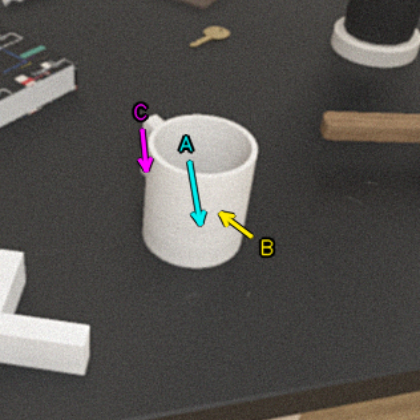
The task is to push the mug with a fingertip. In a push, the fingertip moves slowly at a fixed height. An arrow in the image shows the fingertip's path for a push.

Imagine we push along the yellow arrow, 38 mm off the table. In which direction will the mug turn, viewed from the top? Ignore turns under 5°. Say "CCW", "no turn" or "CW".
no turn
